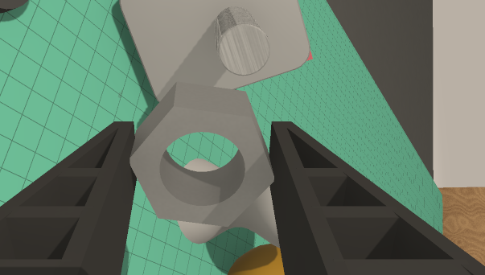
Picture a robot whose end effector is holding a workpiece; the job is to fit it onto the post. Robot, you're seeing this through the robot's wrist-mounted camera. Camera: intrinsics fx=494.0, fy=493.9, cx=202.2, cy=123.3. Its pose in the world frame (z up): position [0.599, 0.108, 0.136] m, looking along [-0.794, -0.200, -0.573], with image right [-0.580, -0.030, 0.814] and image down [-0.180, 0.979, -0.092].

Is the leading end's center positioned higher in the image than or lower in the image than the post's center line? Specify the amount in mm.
11.9 mm lower
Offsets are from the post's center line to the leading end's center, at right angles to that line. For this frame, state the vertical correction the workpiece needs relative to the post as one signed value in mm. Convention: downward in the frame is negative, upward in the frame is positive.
+11.9 mm
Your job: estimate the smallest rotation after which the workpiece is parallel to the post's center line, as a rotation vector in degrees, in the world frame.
[3, 0, -5]
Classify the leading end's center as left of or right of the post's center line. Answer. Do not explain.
left
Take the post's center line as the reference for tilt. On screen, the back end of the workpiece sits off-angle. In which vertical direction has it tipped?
Down
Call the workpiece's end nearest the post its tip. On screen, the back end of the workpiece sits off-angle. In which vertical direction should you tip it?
Up
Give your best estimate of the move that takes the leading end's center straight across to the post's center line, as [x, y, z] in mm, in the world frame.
[-2.0, -10.5, 13.3]
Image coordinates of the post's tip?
(244, 50)
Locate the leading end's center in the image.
(202, 139)
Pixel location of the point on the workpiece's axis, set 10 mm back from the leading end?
(202, 161)
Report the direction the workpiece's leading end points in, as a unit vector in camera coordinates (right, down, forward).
[0.00, -0.43, 0.90]
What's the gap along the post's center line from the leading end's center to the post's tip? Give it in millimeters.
Hard to tell when looking along the axis: about 33 to 48 mm. A look from the side would help.
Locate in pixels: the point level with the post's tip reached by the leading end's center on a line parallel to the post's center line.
(202, 89)
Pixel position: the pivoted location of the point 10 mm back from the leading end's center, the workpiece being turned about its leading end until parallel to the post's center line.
(202, 156)
